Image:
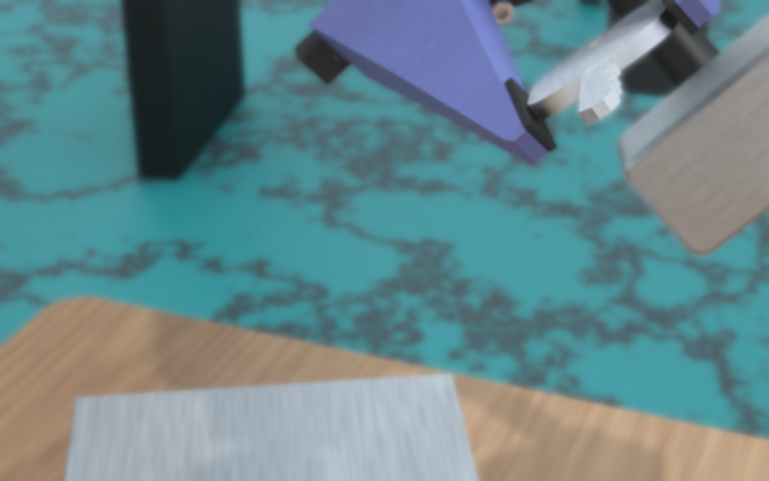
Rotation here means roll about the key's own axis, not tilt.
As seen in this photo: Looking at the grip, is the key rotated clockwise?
yes

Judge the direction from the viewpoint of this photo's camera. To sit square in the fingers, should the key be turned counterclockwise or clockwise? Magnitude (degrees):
counterclockwise, 5°

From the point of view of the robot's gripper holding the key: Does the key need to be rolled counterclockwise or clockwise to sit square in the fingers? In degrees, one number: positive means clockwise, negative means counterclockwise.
5

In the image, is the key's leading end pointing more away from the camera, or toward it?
toward
